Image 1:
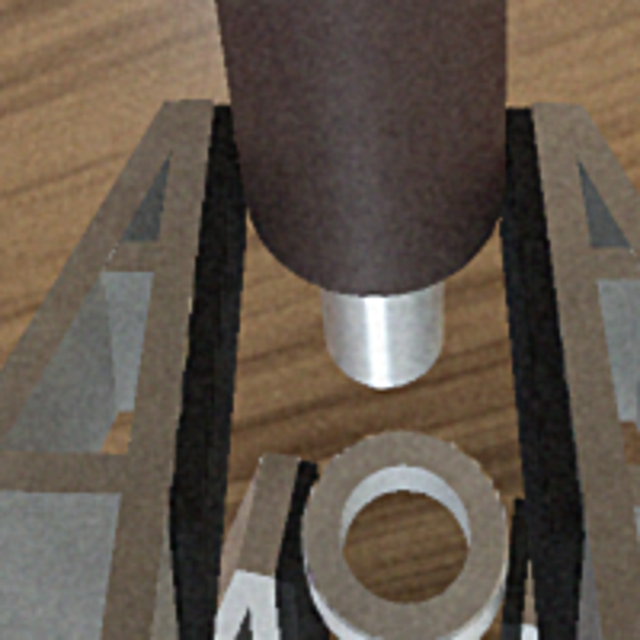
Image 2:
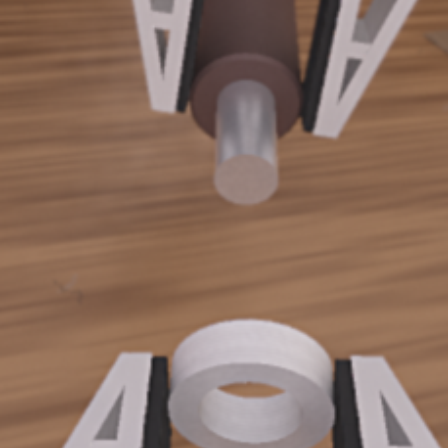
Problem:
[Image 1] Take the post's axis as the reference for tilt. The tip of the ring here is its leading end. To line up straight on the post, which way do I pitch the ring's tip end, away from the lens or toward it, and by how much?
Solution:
Away from the lens, 6°
